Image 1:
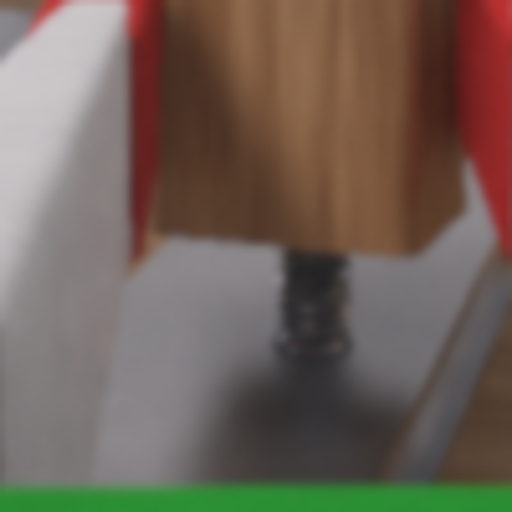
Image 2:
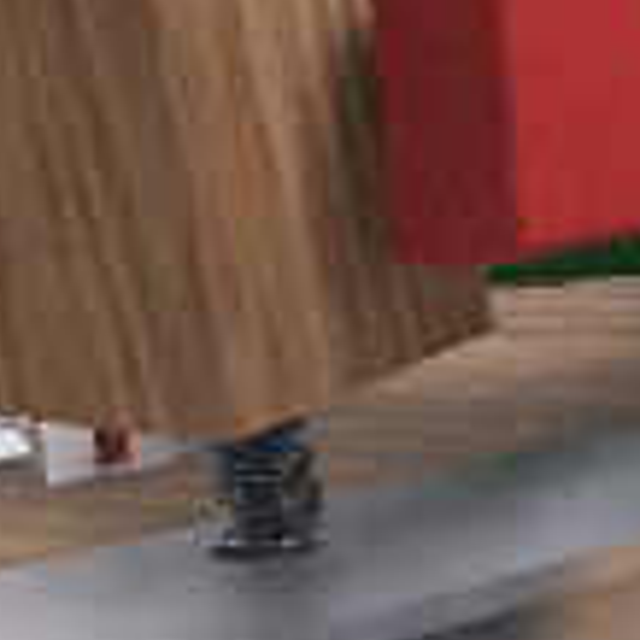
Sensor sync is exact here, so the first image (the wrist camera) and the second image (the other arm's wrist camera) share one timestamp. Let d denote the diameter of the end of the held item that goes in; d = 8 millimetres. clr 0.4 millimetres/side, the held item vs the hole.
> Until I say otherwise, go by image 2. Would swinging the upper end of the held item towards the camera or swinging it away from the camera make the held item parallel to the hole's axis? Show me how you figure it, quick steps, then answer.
If it were straight, the held item would be seen about 80° from end-on
It's seen about 72° from end-on
Its upper end leans 80 - 72 = 8° towards the camera, so its tip points away from the camera
Final answer: Away
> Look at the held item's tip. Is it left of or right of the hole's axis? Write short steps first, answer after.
Tip at (277, 532), hole at (264, 548)
Gap along the axis ≈ 0.8 mm
Pushed straight in, it lands at (278, 542)
Its miss has a component of 14.0 px right
Scale that way ≈ 13.68 px/mm
Offset = 14.0 / 13.68 = 1.0 mm
Final answer: Right
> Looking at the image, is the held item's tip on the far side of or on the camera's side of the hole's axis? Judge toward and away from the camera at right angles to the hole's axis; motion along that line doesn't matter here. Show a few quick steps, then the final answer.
Image 2: tip at (277, 532), hole at (264, 548)
Image 1: tip at (313, 344), hole at (312, 343)
Let g be the gap along the axis, d the offset away from image 2's camera, and s the offset to the right in image 2
s ≈ 1.0 mm
In image 2 it looks 1.1 mm out along the axis: 0.98 g + 0.17 d = 1.1
In image 1 it looks 0.1 mm across the axis (right is positive): 0.55 d - 0.83 s = 0.1
Solving: g = 0.8 mm, d = 1.7 mm
Final answer: Far side
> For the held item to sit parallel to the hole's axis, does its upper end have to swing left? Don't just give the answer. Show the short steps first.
Tip at (277, 532)
30 mm back along its center line: (197, 136)
If it were straight, that would be at (241, 126)
The difference has a component of 45.0 px left
At about 14.09 px/mm, that's 45.0 / 14.09 = 3.2 mm
Its upper end leans asin(3.2 / 30) = 6° that way, so its tip points right
Final answer: No
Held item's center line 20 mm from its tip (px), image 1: (316, 150)
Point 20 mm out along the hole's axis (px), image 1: (313, 159)
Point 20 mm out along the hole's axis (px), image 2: (240, 277)
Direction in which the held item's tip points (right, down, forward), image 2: [0.15, 0.95, 0.28]
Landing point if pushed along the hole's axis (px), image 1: (313, 351)
